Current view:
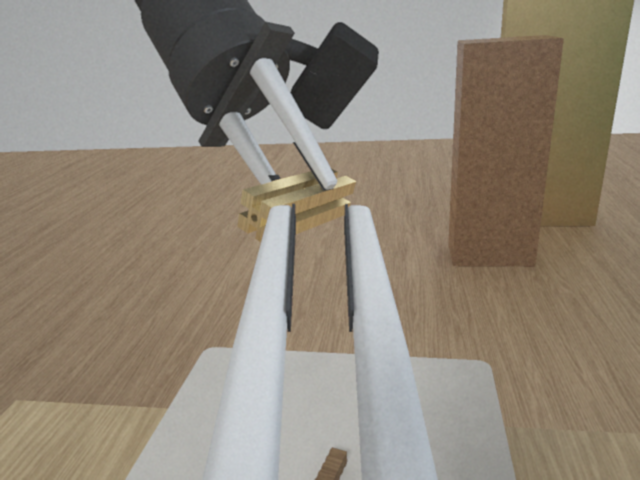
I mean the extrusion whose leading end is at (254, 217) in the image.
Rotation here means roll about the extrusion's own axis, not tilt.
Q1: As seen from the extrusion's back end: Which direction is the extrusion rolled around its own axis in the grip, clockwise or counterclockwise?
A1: clockwise

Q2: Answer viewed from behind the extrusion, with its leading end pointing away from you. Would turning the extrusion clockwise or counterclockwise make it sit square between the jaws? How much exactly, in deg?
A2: 26° counterclockwise

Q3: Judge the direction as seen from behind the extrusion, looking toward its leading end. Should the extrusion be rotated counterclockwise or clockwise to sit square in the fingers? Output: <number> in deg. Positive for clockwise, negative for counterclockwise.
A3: -26
